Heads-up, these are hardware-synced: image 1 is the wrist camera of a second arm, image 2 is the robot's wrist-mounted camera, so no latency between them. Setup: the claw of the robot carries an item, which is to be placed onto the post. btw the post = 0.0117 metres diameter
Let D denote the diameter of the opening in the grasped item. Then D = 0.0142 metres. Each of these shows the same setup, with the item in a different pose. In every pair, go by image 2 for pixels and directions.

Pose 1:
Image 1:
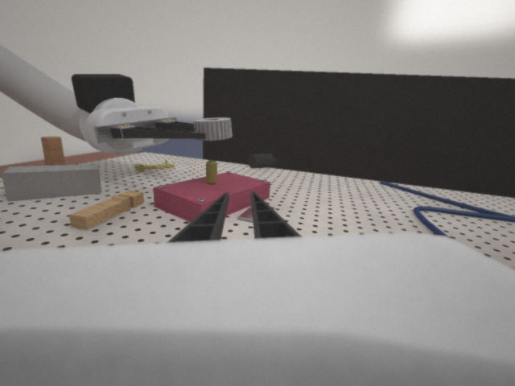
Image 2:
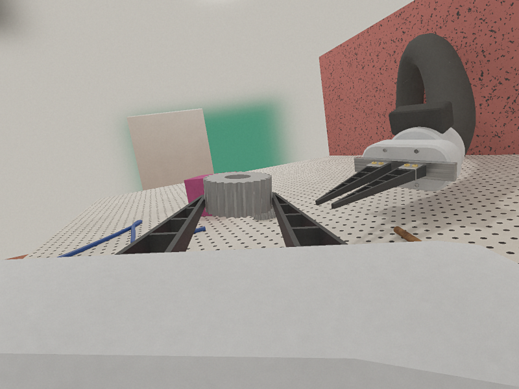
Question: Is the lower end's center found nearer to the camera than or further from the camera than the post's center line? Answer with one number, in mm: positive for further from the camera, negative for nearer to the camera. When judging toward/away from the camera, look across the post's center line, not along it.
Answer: 2.3
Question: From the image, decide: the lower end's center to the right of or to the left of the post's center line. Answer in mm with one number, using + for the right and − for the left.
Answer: 0.0
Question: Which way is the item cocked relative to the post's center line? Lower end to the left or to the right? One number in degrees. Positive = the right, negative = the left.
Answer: -7
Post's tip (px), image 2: (246,251)
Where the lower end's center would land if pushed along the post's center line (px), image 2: (246,249)
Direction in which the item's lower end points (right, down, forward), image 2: [0.03, 0.97, 0.23]
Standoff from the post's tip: 24.2 mm

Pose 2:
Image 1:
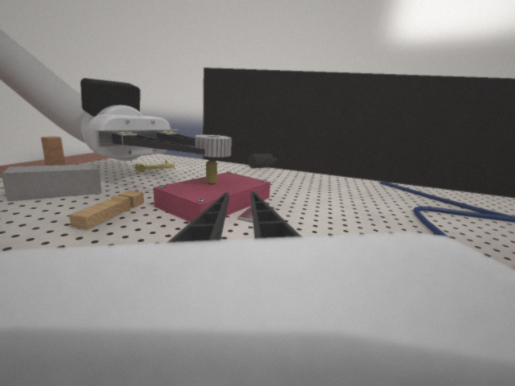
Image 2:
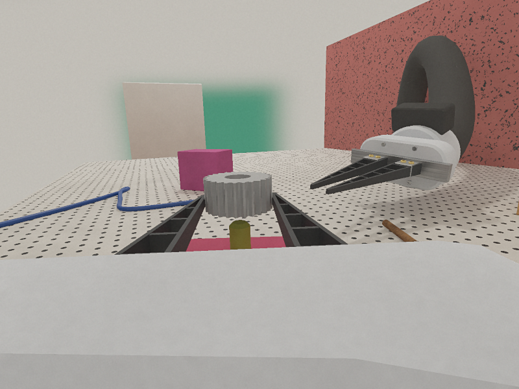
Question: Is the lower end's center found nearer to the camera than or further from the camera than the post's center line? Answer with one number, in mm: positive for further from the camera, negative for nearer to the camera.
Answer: 1.5
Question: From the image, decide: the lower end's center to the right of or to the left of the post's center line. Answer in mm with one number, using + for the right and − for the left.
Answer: 0.1
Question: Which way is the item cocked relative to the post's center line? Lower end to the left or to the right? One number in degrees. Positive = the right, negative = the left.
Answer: 0
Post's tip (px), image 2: (239,222)
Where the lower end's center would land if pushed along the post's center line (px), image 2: (239,221)
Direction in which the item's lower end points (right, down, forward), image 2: [0.03, 0.97, 0.23]
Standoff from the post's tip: 7.4 mm

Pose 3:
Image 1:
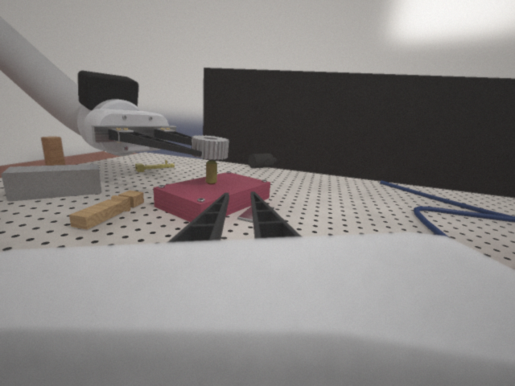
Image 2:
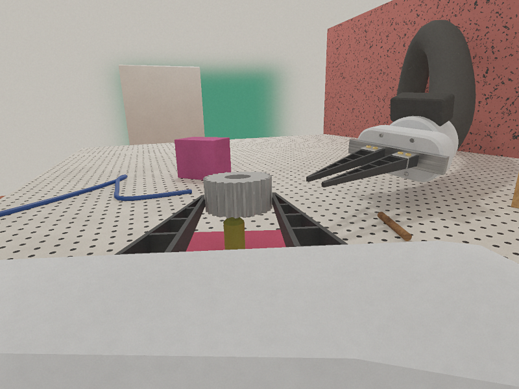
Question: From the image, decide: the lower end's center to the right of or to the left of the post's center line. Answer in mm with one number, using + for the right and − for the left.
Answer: 3.2
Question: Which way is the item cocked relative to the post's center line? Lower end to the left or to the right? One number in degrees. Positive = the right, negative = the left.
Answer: 0
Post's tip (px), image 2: (233,218)
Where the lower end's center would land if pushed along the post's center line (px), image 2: (239,218)
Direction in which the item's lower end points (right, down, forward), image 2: [0.03, 0.97, 0.23]
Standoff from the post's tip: 5.9 mm
